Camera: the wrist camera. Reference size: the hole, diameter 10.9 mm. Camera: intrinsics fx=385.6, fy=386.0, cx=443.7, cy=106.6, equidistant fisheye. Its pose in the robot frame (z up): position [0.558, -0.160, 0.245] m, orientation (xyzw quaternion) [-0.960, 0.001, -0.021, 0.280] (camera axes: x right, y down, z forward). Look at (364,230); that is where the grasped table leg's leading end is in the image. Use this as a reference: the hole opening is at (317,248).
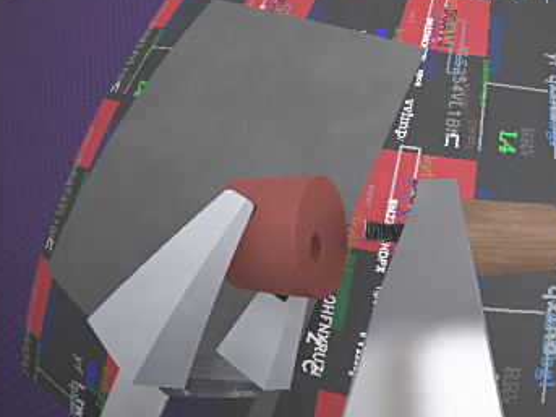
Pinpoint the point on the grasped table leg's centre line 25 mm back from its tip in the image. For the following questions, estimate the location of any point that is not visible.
(428,235)

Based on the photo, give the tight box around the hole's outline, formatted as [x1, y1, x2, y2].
[311, 234, 323, 262]

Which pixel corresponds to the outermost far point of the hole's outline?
(323,248)

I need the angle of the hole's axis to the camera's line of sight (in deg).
64.2 degrees

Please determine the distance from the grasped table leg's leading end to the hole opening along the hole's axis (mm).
17 mm

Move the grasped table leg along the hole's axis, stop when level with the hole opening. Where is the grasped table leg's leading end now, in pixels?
(325,230)

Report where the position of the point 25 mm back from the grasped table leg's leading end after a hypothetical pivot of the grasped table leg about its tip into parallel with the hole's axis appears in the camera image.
(427,229)

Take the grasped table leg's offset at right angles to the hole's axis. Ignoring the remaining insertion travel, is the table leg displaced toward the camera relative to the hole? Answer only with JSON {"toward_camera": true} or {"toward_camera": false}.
{"toward_camera": false}

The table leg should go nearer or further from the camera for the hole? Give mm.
Nearer, 8 mm.

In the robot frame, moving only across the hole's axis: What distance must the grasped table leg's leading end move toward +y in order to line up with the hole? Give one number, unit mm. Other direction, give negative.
-9

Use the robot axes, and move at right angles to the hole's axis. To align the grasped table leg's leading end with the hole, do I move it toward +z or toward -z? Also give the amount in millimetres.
+z, 6 mm

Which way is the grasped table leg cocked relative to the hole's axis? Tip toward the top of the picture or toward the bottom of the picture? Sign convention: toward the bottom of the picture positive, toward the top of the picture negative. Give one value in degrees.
-5.3

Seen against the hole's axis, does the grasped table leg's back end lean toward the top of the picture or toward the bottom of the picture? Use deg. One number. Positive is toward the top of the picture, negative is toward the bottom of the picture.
-5.3

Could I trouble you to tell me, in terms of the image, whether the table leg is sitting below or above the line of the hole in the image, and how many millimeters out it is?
Above, 7 mm

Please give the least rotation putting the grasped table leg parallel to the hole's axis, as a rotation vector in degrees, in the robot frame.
[0, -16, 2]

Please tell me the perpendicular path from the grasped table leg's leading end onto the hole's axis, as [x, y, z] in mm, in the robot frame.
[-1.0, -8.8, 5.8]

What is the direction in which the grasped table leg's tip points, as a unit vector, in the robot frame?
[-0.99, 0.03, 0.11]

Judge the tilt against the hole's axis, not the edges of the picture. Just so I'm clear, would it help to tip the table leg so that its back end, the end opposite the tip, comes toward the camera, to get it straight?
Yes
